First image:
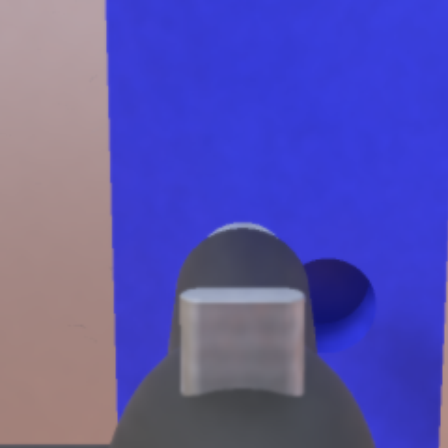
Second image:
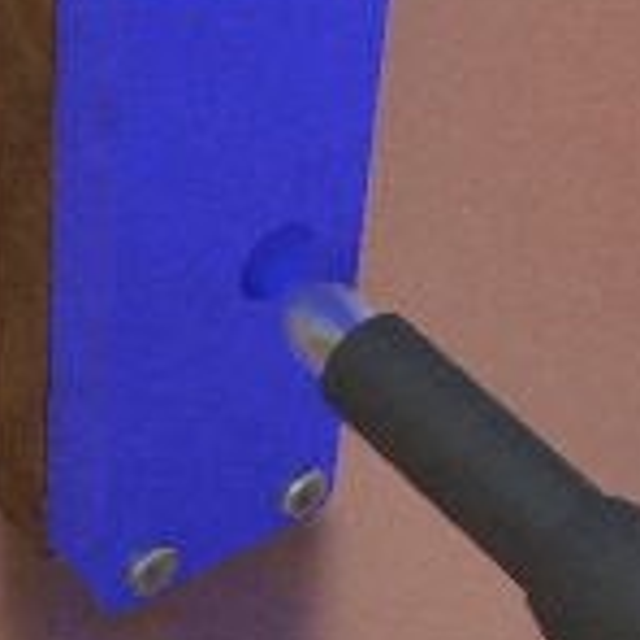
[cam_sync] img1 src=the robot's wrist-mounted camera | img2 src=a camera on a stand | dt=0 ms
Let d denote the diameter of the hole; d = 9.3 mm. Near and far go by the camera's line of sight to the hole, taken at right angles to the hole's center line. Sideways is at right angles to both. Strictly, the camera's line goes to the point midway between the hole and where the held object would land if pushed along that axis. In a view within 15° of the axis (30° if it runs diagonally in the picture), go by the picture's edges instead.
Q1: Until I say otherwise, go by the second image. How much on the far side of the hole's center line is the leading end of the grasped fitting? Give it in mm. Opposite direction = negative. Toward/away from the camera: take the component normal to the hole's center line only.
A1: -11.2
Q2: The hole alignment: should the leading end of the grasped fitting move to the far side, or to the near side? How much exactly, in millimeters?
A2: 11.2 mm to the far side
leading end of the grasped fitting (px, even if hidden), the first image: x=242, y=261
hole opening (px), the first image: x=326, y=306
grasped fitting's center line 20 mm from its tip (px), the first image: x=242, y=332
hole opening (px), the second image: x=277, y=262
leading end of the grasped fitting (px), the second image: x=302, y=303
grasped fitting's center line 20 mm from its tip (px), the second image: x=439, y=429
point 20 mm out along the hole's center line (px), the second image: x=404, y=376
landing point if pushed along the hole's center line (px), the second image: x=218, y=227
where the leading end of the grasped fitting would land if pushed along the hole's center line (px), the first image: x=242, y=223
